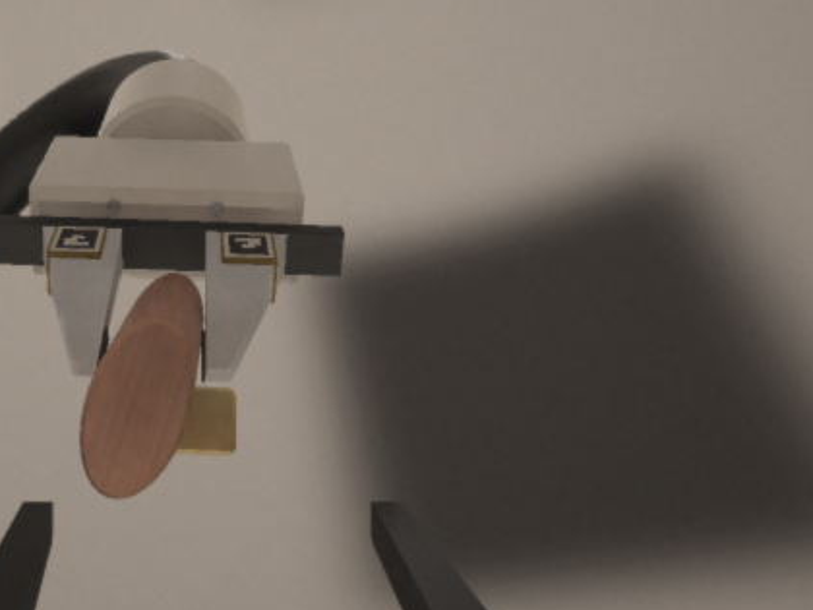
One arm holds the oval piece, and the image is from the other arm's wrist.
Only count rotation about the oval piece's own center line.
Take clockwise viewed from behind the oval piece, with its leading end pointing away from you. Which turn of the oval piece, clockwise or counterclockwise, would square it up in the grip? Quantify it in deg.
17 degrees clockwise
